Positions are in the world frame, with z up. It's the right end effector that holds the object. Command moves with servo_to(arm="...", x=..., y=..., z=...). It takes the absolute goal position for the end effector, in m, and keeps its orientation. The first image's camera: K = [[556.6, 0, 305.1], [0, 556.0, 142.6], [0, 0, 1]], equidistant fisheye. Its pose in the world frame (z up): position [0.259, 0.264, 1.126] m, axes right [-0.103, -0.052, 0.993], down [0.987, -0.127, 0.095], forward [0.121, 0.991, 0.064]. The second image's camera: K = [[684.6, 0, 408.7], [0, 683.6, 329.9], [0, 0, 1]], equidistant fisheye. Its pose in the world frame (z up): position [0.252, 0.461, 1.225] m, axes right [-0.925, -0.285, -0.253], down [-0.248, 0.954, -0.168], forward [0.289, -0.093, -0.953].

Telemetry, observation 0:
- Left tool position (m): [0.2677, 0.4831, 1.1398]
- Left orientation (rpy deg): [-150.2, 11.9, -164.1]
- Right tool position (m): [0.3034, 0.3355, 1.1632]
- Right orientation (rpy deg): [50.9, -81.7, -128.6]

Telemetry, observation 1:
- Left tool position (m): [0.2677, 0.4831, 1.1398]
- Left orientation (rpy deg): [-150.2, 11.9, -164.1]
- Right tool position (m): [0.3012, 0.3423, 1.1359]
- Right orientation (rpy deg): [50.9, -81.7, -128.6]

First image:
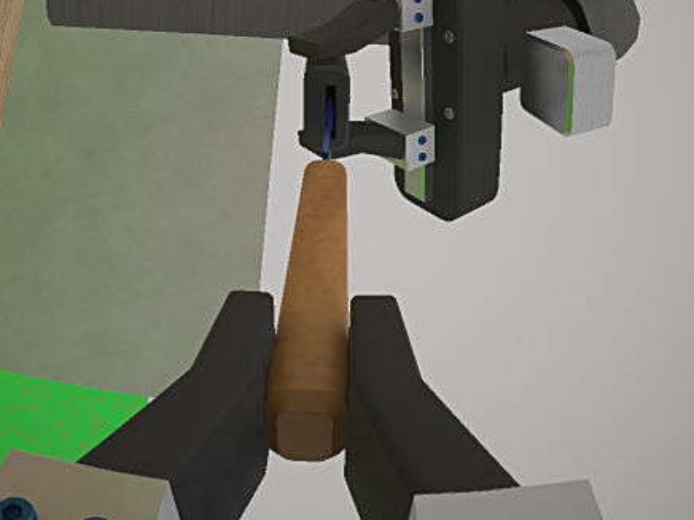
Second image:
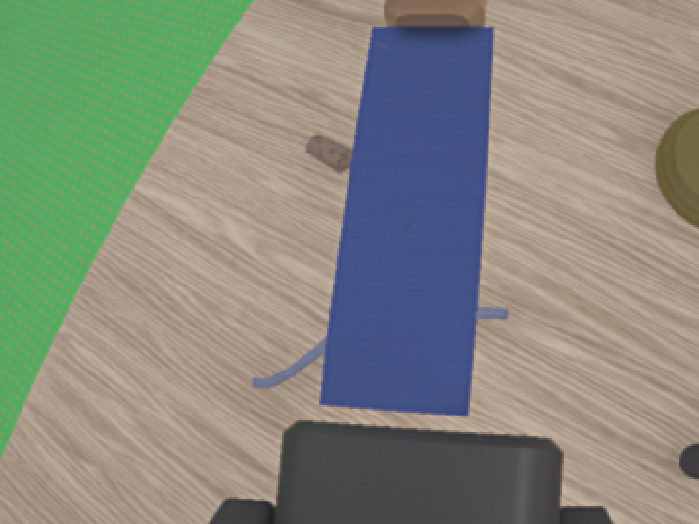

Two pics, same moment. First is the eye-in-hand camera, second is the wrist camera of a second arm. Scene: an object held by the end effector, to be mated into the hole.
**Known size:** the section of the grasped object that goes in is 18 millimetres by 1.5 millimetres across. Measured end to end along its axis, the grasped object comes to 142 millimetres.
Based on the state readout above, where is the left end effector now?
[0.2677, 0.4831, 1.1398]
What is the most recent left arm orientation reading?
[-150.2, 11.9, -164.1]
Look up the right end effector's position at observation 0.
[0.3034, 0.3355, 1.1632]
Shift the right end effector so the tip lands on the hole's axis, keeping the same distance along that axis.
servo_to(arm="right", x=0.2988, y=0.3417, z=1.1358)
